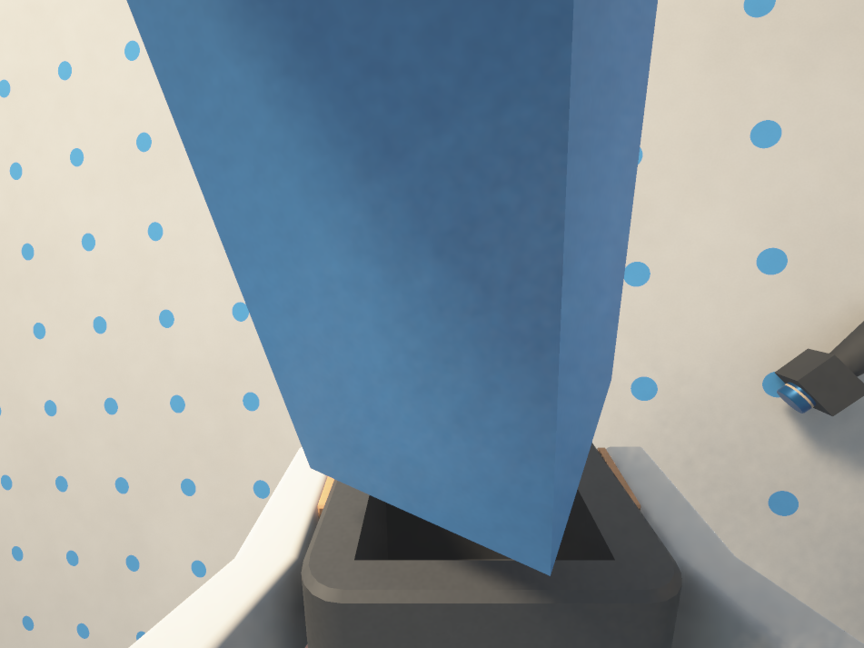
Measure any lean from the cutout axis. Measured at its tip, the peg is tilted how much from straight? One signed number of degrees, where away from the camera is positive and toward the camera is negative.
+18°
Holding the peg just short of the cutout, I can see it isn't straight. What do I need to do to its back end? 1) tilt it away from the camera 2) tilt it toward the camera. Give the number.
1
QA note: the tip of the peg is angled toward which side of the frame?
Right
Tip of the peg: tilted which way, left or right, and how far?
5° to the right
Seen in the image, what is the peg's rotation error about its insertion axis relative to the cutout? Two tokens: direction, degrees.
clockwise 30
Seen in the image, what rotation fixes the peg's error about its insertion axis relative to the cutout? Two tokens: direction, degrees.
anticlockwise 30
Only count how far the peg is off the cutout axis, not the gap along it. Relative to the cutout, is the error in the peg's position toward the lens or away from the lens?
Toward the lens
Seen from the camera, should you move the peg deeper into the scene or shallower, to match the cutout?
Deeper
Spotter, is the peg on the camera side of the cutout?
Yes
